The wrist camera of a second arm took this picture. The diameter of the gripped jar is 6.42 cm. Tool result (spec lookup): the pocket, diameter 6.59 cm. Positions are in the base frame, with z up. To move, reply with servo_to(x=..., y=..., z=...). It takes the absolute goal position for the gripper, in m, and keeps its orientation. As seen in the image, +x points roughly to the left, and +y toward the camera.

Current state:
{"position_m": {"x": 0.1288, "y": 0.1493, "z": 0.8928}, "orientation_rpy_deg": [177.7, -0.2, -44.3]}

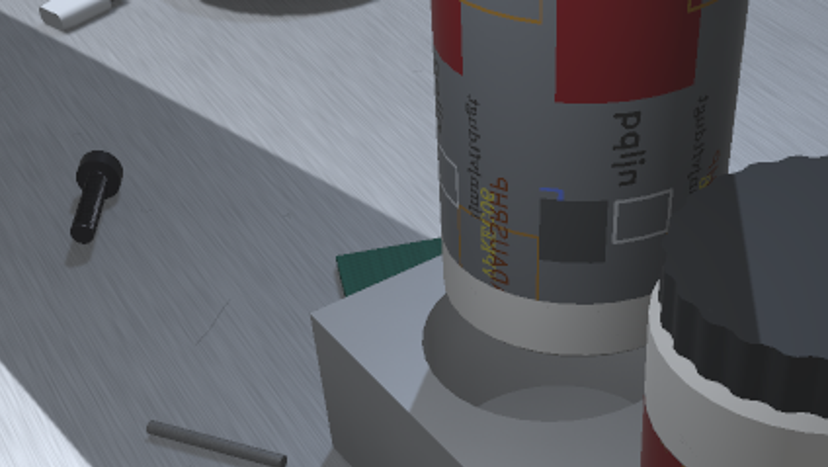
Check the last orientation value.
[177.7, -0.2, -44.3]
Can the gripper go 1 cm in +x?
servo_to(x=0.1388, y=0.1493, z=0.8928)
